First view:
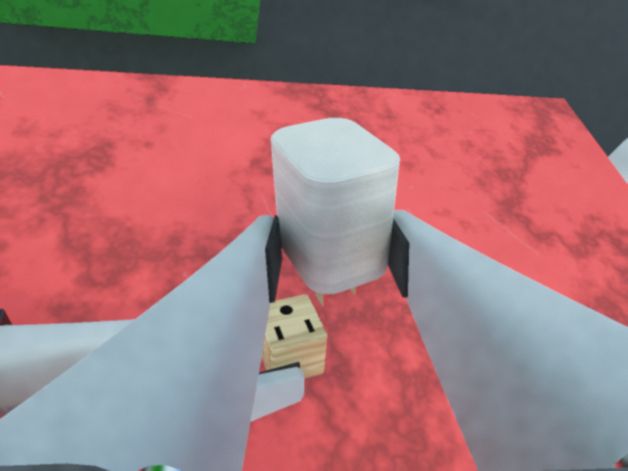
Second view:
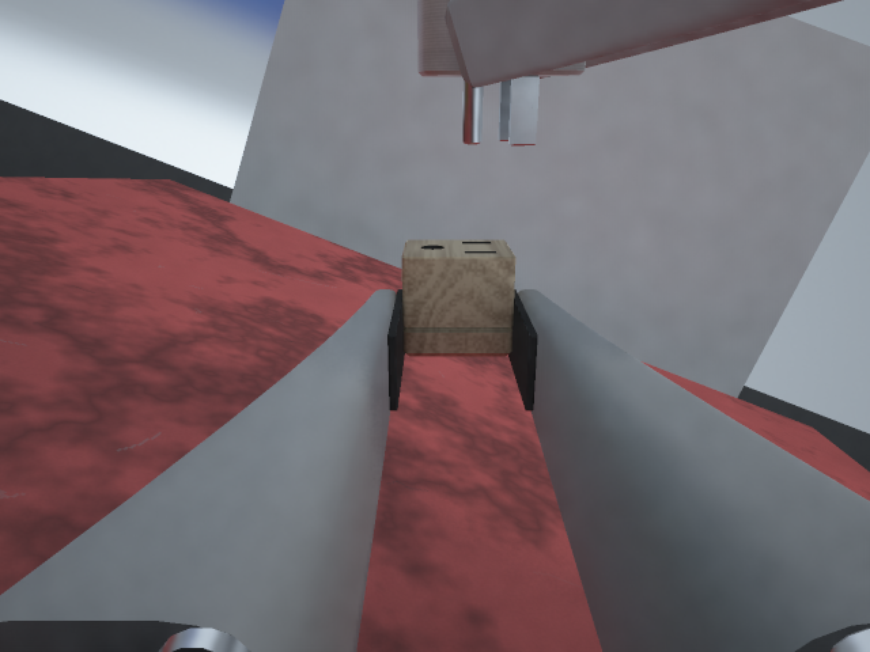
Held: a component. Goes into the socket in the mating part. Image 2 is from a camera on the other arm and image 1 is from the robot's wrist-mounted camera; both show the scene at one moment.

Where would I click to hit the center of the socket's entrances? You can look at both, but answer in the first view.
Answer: [290, 320]
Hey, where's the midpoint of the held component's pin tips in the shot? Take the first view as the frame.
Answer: [330, 286]
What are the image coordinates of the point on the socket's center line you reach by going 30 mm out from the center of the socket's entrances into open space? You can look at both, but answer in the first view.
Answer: [291, 263]
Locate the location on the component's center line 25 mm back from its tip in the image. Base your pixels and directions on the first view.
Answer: [331, 232]
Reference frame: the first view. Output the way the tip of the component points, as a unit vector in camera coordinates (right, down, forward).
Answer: [0.02, 0.80, 0.60]
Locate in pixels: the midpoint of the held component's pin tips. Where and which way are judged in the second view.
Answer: [495, 143]
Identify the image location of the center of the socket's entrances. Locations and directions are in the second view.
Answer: [457, 247]
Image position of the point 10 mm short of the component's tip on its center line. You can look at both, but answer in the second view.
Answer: [497, 100]
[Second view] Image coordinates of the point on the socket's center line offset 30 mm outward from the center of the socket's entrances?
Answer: [458, 115]
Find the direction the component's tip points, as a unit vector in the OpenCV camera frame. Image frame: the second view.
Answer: [0.00, 0.93, 0.37]
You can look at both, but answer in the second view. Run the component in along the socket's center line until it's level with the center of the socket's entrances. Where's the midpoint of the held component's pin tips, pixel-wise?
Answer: [492, 238]
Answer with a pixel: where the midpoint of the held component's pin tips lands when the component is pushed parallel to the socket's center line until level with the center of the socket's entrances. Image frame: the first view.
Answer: [326, 330]
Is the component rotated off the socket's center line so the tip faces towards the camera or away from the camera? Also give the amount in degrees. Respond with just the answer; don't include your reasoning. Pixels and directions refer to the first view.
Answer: 1° away
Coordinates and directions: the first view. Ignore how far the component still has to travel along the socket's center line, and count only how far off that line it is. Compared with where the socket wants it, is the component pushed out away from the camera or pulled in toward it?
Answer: Pulled in
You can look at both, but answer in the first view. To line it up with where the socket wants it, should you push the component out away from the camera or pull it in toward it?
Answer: Push out
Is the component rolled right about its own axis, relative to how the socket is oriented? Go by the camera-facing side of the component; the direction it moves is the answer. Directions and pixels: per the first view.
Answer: yes
